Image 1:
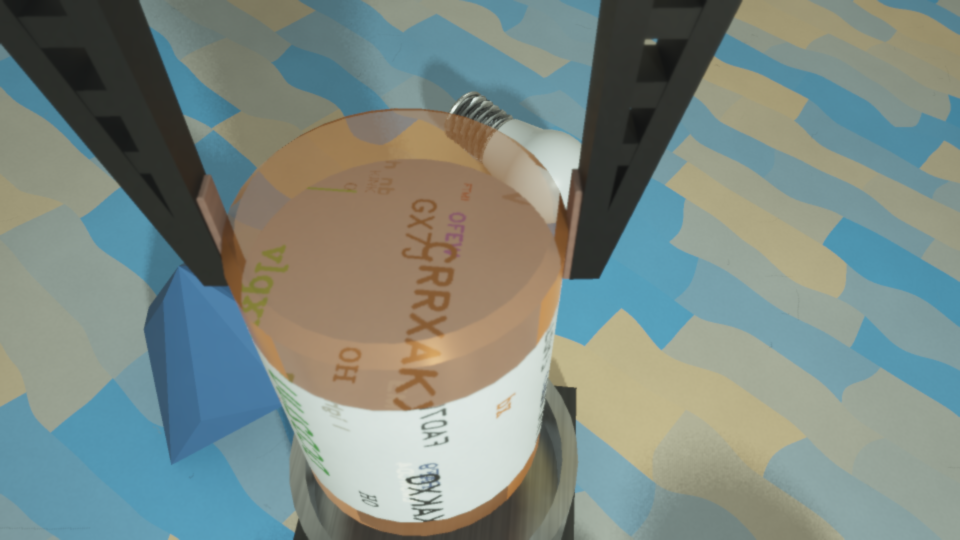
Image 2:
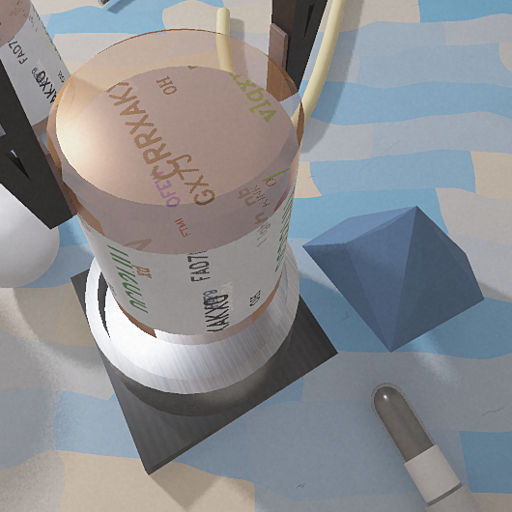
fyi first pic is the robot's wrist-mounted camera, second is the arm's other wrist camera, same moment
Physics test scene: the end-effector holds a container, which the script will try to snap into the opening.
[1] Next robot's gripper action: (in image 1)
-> It's lined up and straight, so guide it straight in.
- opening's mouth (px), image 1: (434, 448)
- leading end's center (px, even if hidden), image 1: (423, 422)
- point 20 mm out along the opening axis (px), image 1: (428, 399)
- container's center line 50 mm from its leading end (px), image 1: (400, 247)
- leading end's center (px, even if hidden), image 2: (196, 260)
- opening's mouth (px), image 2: (193, 280)
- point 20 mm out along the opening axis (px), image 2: (187, 244)
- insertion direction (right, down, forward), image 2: [0.00, 0.62, 0.79]
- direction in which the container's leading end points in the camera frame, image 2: [0.00, 0.62, 0.79]
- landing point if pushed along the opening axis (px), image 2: (198, 278)
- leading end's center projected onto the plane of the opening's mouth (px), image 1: (426, 446)
